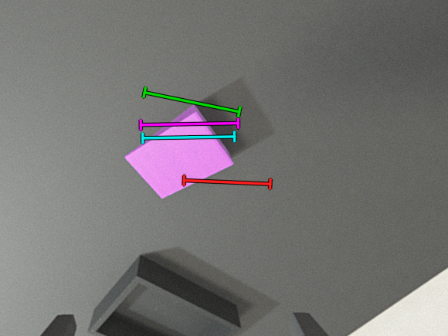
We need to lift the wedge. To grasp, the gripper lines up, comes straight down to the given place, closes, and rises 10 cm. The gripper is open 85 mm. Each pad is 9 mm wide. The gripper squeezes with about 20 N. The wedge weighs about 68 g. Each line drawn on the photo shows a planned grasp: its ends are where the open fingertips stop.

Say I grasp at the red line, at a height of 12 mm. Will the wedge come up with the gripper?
No.
